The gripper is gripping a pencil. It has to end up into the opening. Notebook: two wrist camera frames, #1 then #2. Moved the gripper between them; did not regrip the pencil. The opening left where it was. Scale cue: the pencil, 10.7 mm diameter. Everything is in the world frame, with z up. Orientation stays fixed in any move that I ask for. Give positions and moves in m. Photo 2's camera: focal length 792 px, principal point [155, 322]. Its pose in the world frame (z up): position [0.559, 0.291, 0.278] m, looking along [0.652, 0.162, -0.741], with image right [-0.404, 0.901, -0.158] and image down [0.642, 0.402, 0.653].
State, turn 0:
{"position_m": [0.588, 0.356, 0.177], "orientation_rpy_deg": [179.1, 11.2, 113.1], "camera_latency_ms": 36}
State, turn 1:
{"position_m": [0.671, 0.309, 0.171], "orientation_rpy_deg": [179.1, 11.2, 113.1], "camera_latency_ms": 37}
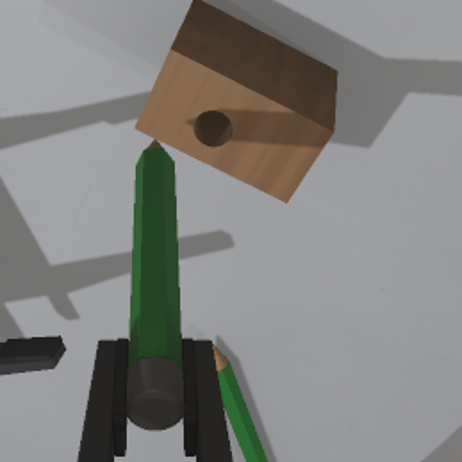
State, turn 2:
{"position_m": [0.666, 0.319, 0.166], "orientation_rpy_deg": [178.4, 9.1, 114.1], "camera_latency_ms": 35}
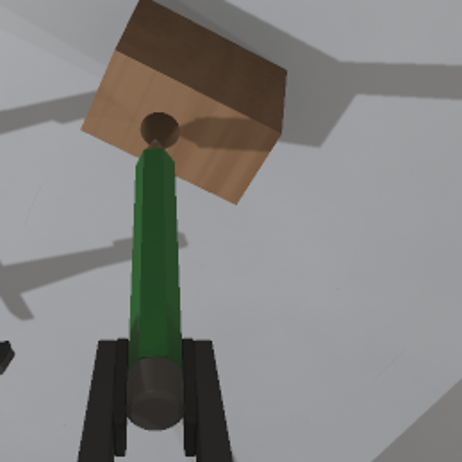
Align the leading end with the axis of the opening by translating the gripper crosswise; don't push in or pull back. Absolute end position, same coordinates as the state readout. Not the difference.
[0.666, 0.319, 0.166]
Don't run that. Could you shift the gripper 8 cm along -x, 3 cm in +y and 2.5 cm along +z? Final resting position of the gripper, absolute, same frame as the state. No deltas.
[0.586, 0.349, 0.191]
